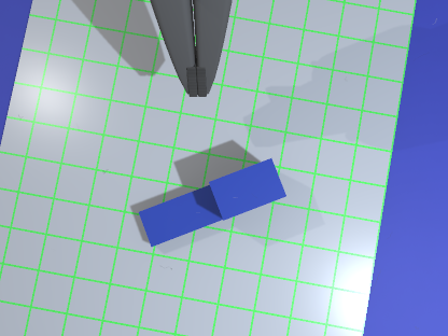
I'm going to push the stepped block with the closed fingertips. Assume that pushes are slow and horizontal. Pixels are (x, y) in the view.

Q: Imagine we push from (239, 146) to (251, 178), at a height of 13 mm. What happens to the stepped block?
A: It slides, and turns clockwise by about 15° (seen from above).
